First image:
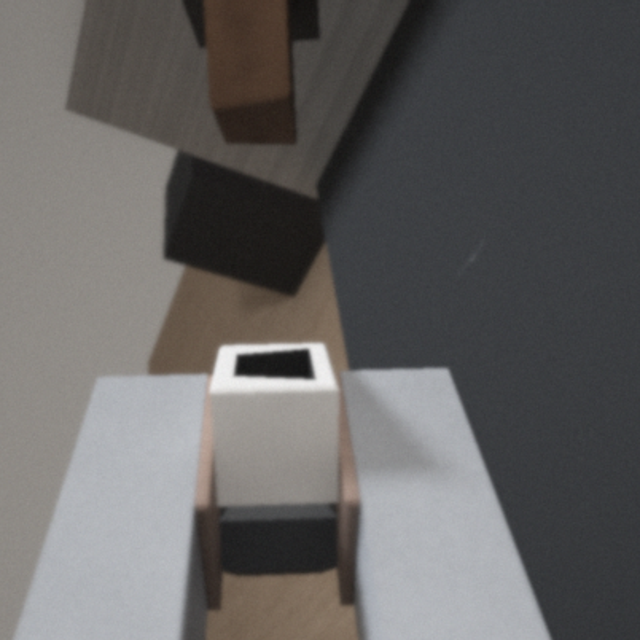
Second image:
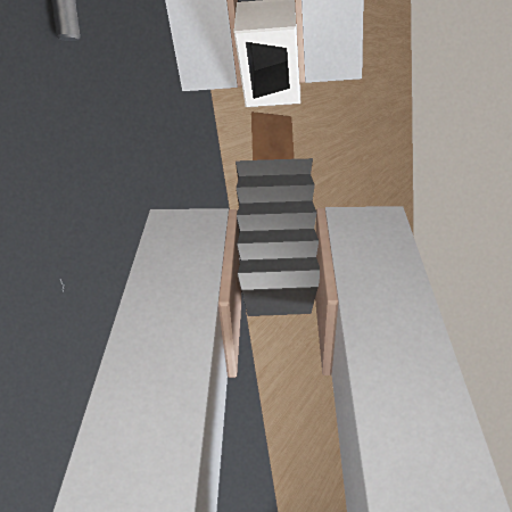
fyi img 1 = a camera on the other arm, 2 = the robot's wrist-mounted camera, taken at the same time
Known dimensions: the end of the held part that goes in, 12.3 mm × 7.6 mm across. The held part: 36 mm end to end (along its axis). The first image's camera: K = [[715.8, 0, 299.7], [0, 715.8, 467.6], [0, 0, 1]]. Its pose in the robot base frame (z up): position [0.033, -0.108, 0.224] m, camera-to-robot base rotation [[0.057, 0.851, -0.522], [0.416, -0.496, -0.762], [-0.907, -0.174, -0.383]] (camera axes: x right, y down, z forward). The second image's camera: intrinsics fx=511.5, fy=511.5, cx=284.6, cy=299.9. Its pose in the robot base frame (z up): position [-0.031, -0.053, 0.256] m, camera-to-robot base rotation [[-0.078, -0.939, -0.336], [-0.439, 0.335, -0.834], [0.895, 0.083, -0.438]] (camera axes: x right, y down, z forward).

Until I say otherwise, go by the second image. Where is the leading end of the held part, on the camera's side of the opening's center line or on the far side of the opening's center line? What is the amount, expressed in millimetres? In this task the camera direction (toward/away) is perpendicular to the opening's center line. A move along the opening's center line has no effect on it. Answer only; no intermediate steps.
camera's side, 2.1 mm
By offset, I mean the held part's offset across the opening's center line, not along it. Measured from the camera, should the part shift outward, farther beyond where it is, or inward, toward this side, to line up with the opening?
Outward
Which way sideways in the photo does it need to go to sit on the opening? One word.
left
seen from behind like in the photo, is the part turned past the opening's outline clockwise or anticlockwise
clockwise
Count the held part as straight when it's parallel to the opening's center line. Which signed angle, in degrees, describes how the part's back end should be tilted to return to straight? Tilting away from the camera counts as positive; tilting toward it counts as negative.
-19.5°
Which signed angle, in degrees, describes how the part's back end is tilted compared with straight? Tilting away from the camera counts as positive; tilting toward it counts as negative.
+19.5°
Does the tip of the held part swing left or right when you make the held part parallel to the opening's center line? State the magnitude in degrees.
right, 3.3°
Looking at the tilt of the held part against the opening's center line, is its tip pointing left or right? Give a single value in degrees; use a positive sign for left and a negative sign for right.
3.3
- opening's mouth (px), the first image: (273, 363)
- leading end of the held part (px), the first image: (255, 125)
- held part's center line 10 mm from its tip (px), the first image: (250, 20)
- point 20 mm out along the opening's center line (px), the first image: (268, 177)
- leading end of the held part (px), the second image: (271, 129)
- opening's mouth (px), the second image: (268, 70)
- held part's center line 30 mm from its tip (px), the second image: (278, 273)
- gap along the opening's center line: 24.8 mm
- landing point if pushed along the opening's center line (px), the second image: (273, 61)
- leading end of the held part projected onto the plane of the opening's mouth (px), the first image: (264, 368)
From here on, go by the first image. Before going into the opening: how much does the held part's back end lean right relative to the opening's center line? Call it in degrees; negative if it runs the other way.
-0.9
